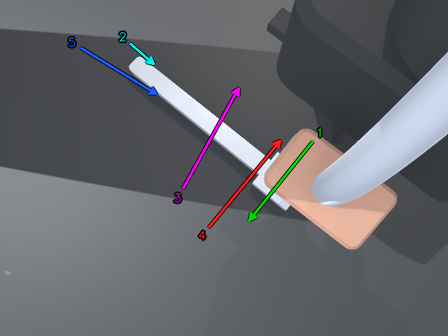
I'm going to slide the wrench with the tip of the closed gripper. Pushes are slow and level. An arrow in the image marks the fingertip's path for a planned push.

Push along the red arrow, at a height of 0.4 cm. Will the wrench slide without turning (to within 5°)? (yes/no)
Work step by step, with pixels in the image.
The push goes from (209, 226) to (280, 140).
In the image, it goes mostly up.
The center of mass is at (220, 132).
The push's line passes right of the center of mass.
Pushing up, right of the center of mass, turns it counterclockwise.
Answer: no
